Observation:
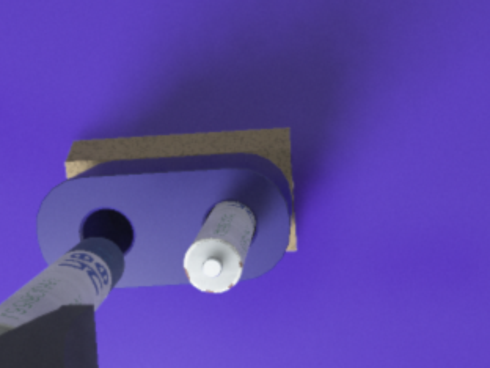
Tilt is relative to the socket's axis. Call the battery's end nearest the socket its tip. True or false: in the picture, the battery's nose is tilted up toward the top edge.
False
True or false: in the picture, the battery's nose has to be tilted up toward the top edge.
True
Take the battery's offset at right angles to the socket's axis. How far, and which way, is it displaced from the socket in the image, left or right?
4.4 mm right
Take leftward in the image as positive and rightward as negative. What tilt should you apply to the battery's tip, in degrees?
-4°
